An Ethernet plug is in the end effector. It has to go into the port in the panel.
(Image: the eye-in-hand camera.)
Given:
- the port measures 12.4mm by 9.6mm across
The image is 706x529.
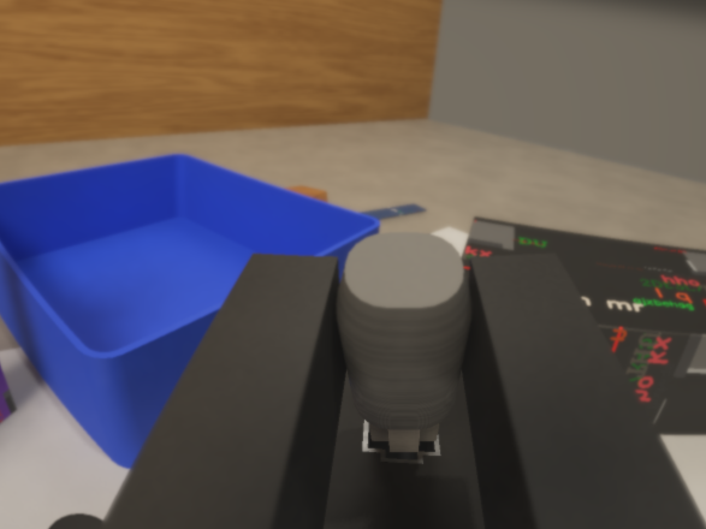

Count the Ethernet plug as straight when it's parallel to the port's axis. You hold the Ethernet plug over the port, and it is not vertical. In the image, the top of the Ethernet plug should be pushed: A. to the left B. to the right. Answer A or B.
B

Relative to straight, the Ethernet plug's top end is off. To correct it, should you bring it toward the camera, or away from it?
away

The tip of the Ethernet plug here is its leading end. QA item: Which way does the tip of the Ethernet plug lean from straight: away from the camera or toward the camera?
The tip leans 23° away from the camera.

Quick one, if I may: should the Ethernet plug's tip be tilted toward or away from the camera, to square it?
Toward
